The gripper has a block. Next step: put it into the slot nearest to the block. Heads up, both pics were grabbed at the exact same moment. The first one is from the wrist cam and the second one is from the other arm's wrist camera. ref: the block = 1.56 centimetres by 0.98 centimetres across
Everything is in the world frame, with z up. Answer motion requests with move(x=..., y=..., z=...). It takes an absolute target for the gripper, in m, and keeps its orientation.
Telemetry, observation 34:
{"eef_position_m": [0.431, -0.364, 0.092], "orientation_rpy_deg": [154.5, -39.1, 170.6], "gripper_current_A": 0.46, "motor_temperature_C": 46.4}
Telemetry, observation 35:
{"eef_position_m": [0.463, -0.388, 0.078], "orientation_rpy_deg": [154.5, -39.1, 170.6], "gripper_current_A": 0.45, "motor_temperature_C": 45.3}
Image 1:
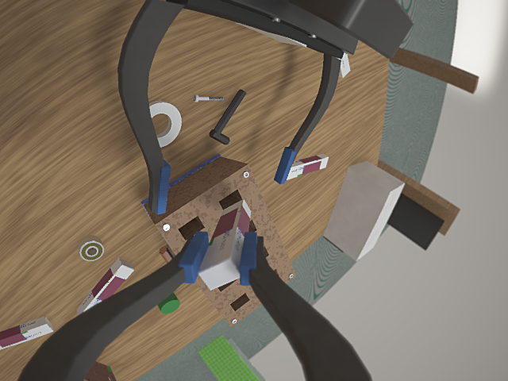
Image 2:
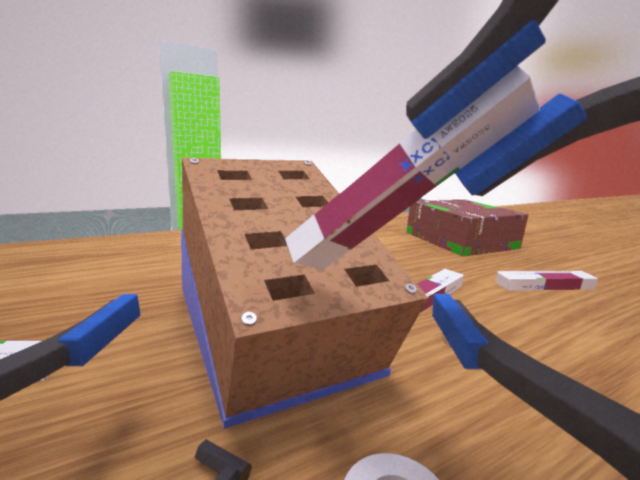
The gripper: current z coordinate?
0.078 m

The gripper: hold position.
move(x=0.463, y=-0.388, z=0.078)
